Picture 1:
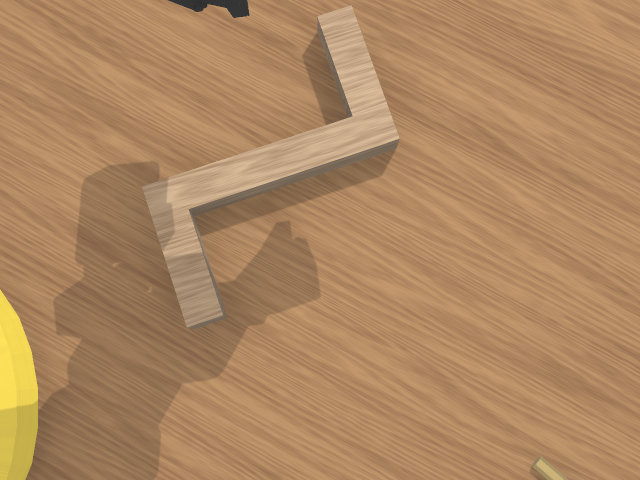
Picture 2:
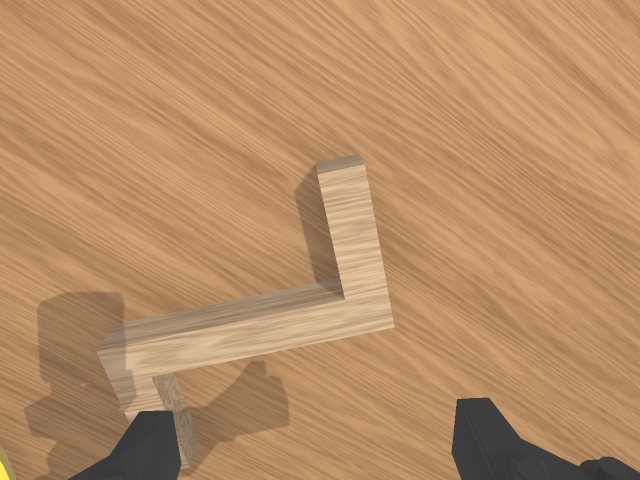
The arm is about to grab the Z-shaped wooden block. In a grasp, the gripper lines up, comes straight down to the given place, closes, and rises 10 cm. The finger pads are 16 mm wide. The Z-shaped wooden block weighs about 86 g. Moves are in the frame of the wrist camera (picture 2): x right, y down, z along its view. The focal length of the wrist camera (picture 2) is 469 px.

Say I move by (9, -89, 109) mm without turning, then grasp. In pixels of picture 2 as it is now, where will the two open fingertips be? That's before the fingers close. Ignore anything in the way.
(268, 145) and (405, 141)

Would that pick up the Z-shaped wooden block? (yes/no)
no

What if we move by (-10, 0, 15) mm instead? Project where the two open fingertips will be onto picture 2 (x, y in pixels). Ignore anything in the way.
(158, 413) and (401, 403)

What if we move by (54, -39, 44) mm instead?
(384, 259) and (579, 253)

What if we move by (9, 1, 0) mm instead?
(216, 440) and (492, 428)

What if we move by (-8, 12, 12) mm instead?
(160, 464) and (410, 454)

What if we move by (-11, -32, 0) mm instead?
(129, 297) and (406, 287)
